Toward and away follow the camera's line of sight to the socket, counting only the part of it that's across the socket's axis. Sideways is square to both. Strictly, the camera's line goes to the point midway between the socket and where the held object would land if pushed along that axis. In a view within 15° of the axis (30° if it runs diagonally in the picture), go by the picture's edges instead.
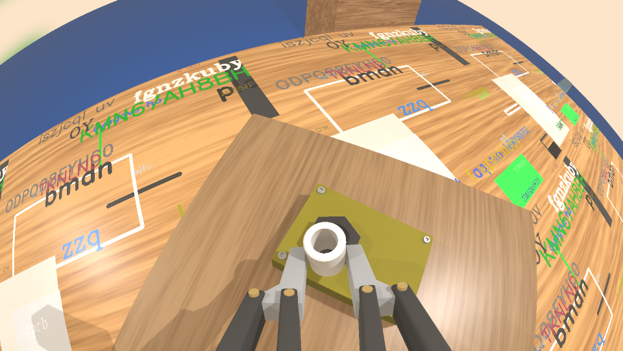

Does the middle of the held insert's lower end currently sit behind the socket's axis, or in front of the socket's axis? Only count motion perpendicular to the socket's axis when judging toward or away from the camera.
In front

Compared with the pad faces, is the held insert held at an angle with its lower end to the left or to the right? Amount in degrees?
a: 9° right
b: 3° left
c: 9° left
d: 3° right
d

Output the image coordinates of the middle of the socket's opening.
(333,238)

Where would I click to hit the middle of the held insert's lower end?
(327,259)

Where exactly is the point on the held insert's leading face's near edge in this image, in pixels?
(320,275)

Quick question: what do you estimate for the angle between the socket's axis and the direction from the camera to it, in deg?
24°

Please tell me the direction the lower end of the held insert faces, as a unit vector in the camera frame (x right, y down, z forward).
[0.10, 0.59, 0.80]

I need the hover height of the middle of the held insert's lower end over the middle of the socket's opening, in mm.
8.3 mm

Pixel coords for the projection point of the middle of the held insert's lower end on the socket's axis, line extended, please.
(335,233)

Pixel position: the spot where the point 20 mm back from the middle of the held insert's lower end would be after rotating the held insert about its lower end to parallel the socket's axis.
(332,248)

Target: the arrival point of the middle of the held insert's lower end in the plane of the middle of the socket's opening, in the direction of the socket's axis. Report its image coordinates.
(325,263)
